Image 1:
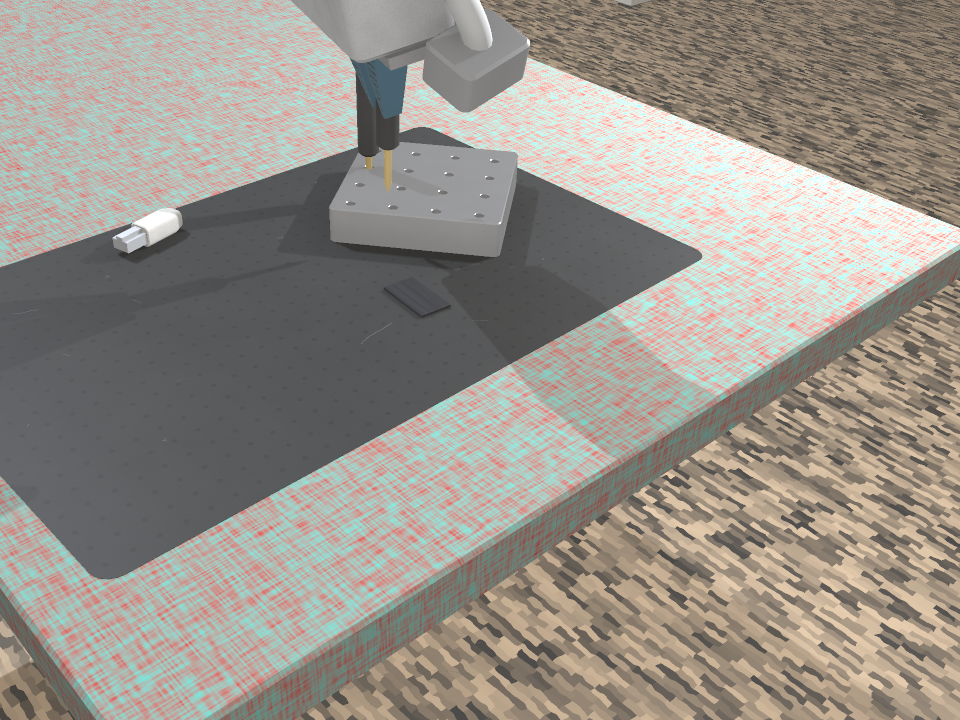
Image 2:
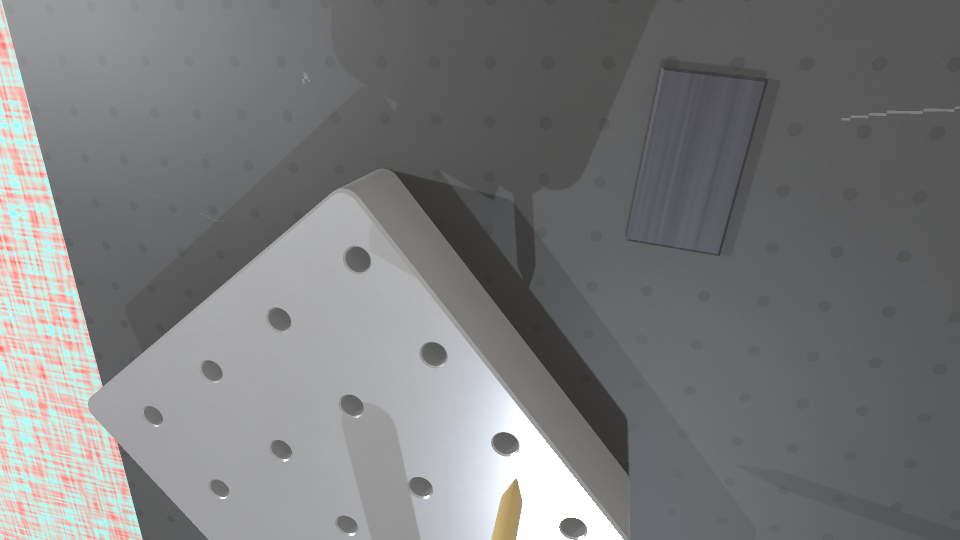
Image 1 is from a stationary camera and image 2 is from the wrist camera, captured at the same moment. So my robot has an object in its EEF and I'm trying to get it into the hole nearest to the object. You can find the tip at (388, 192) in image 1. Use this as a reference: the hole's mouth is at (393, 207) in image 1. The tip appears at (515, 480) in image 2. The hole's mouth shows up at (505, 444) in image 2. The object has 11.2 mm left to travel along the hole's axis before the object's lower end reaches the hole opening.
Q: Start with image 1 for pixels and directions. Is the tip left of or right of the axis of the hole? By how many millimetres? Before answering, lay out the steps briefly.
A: Tip at (388, 192), hole at (393, 207)
Gap along the axis ≈ 11.2 mm
Pushed straight in, it lands at (388, 209)
Its miss has a component of 4.9 px left
Scale that way ≈ 1.72 px/mm
Offset = 4.9 / 1.72 = 2.8 mm
Answer: left, 2.8 mm

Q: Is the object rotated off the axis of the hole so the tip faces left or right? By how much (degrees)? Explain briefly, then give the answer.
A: Tip at (388, 192)
30 mm back along its center line: (387, 145)
If it were straight, that would be at (387, 143)
The difference has a component of 0.3 px right
At about 1.79 px/mm, that's 0.3 / 1.79 = 0.2 mm
Its back end leans asin(0.2 / 30) = 0° that way
Answer: 0 degrees

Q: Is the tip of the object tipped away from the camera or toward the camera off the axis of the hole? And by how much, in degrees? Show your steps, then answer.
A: Tip at (388, 192)
30 mm back along its center line: (387, 145)
If it were straight, that would be at (387, 143)
The difference has a component of 1.4 px toward the camera
At about 0.73 px/mm, that's 1.4 / 0.73 = 1.9 mm
Its back end leans asin(1.9 / 30) = 4° that way, so its tip points away from the camera
Answer: away, 4 degrees

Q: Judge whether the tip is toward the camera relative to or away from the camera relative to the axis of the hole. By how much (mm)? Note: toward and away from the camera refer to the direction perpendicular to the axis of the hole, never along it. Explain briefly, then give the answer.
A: Image 1: tip at (388, 192), hole at (393, 207)
Image 2: tip at (515, 480), hole at (505, 444)
Let g be the gap along the axis, d the offset away from image 1's camera, and s the offset to the right in image 1
s ≈ -2.9 mm
In image 1 it looks 8.5 mm out along the axis: 0.89 g + 0.45 d = 8.5
In image 2 it looks 4.0 mm across the axis (right is positive): -0.46 d - 0.89 s = 4.0
Solving: g = 11.1 mm, d = -3.1 mm
Answer: toward, 3.1 mm
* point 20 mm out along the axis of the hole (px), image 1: (392, 175)
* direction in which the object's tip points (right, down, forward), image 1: [-0.05, 0.78, 0.62]
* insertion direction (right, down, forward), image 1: [-0.04, 0.82, 0.57]
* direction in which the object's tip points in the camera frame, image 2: [0.19, -0.29, 0.94]
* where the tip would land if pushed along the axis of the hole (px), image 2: (524, 445)

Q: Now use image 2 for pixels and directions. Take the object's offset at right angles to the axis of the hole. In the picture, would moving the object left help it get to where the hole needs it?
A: Yes

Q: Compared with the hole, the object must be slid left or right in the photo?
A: Left
